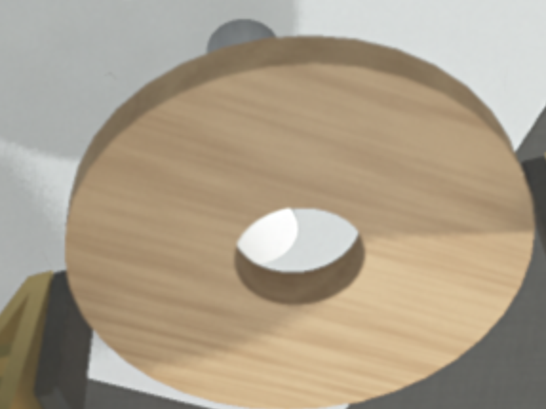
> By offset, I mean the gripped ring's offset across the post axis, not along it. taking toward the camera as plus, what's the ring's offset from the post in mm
+1 mm

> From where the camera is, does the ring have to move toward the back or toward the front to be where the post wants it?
back

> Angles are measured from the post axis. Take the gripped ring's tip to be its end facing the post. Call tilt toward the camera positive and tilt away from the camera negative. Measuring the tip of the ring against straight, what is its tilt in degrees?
+2°

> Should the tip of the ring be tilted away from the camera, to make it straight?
Yes

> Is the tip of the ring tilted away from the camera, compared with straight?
No

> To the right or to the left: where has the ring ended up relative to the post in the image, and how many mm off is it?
To the right, 5 mm

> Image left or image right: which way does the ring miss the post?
Image right

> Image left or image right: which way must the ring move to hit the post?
Image left
